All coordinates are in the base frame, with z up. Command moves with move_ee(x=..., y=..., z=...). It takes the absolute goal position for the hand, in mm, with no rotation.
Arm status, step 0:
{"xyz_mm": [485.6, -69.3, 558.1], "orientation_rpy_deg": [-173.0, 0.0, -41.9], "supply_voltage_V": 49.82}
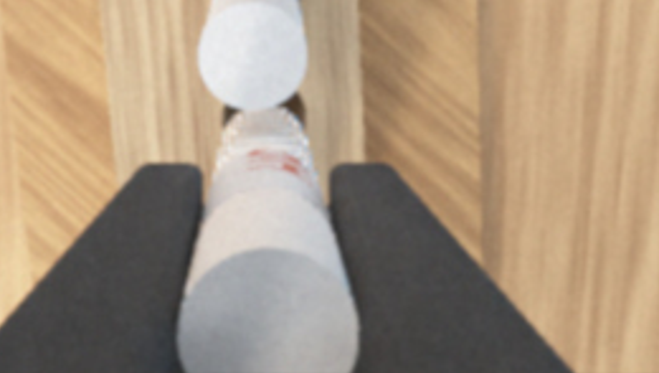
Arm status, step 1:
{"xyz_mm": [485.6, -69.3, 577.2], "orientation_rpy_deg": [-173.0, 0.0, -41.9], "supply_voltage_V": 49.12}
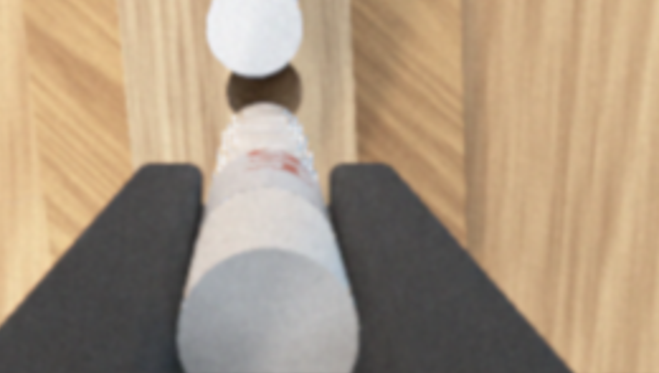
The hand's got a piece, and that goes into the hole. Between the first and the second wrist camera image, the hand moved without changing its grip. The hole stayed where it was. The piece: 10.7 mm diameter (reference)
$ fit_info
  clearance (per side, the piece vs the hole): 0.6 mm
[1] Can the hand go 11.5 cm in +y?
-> move_ee(x=485.6, y=45.7, z=577.2)

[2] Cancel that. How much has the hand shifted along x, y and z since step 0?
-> [0.0, 0.0, 19.1]

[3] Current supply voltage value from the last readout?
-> 49.12 V
